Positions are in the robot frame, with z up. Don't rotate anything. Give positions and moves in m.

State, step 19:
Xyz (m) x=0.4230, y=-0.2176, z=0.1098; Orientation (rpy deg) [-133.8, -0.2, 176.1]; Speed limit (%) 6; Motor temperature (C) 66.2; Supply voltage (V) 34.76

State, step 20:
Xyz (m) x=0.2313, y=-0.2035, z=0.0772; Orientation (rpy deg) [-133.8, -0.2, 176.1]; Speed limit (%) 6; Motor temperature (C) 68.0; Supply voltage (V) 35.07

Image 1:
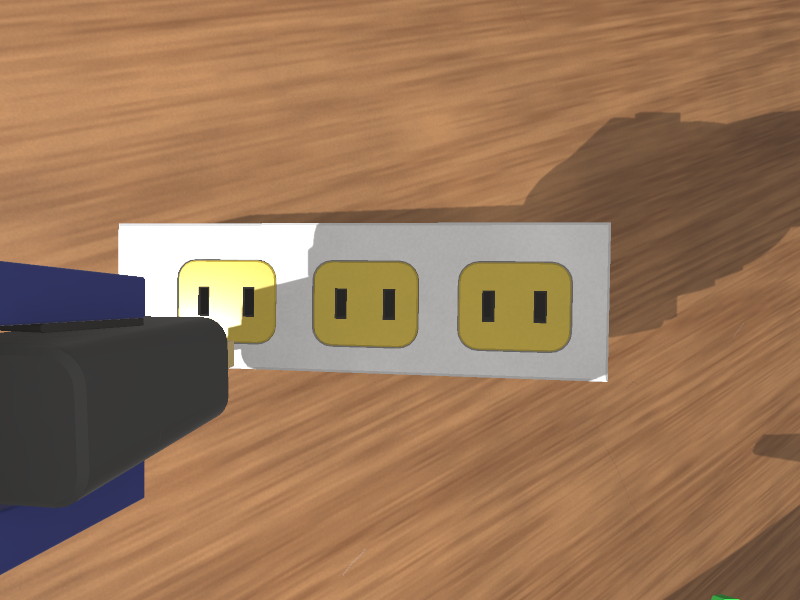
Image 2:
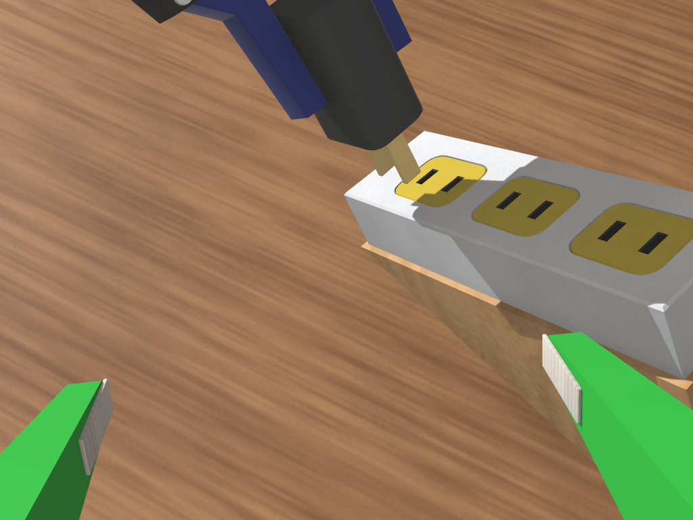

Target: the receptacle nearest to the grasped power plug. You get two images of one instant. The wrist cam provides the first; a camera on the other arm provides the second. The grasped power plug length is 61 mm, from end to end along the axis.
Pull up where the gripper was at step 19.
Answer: x=0.4230, y=-0.2176, z=0.1098

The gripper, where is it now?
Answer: x=0.2313, y=-0.2035, z=0.0772
